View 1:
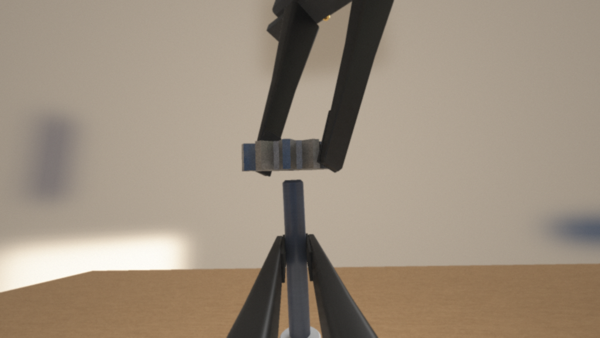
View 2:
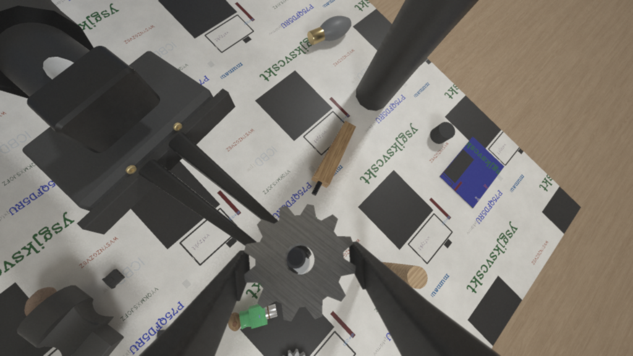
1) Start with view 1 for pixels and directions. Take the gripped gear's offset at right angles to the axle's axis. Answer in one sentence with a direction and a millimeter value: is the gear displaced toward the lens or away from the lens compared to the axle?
It is displaced 2.2 mm away from the lens.
